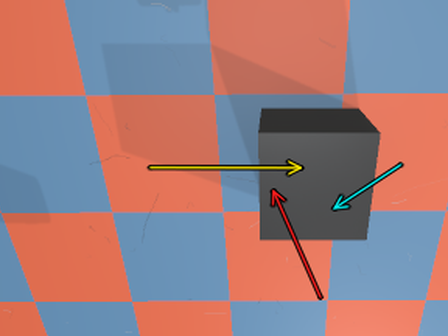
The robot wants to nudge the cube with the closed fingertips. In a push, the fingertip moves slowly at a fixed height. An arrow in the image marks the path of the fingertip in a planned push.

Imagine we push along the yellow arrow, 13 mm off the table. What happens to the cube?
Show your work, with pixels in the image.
The push goes from (149, 167) to (300, 167).
In the image, it goes mostly right.
The center of mass is at (311, 171). Projected to the push's height, it's at (310, 167).
The push's line passes through the center of mass.
Pushing right, through the center of mass, slides it with almost no turn.
Answer: It slides along with almost no turn.
